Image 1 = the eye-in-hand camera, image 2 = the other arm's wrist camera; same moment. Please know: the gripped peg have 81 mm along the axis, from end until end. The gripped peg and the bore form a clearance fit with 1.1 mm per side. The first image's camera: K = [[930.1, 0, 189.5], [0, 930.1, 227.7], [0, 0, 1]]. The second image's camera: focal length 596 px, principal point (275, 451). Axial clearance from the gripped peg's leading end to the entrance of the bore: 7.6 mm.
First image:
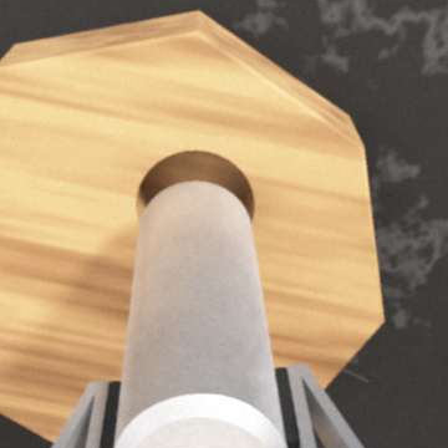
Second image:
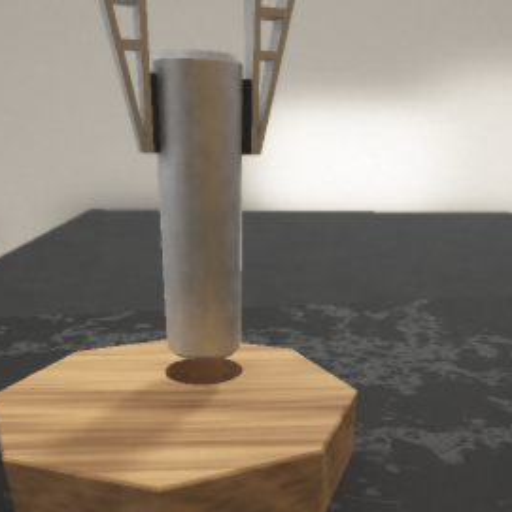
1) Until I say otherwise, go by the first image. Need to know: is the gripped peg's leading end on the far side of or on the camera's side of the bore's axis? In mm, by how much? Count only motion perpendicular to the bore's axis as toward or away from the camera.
Far side, 2.2 mm
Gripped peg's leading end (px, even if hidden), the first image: (195, 230)
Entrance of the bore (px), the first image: (195, 206)
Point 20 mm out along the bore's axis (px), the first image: (193, 244)
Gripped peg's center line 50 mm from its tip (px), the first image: (197, 355)
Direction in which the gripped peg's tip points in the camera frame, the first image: [0.00, -0.40, 0.92]
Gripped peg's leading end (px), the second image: (204, 350)
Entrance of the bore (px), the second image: (203, 370)
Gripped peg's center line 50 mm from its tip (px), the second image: (200, 182)
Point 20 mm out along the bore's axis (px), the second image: (201, 310)
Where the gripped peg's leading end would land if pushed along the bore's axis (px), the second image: (205, 372)
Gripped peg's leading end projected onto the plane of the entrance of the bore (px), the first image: (195, 216)
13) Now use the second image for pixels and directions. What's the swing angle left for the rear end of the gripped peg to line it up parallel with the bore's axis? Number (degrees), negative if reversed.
1
